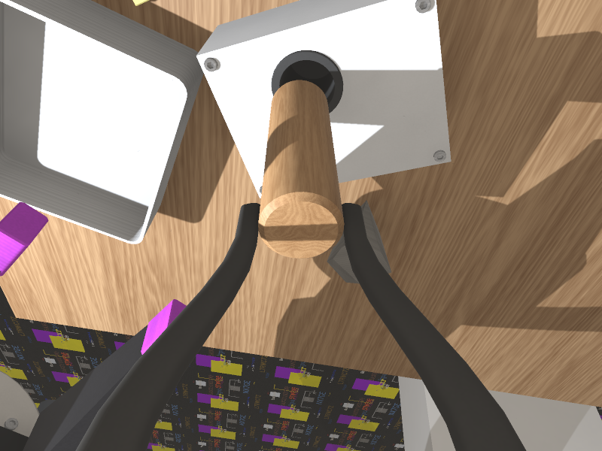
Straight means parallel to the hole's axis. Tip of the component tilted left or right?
Left
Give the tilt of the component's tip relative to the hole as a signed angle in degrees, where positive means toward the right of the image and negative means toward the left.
-5°
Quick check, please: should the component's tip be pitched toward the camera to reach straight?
Yes
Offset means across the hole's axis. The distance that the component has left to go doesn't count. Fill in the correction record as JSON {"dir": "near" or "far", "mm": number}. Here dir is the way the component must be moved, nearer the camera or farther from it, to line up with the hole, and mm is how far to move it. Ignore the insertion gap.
{"dir": "near", "mm": 5.1}
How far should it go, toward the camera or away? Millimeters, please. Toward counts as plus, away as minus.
+5.1 mm
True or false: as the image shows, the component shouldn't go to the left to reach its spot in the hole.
True
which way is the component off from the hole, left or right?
left
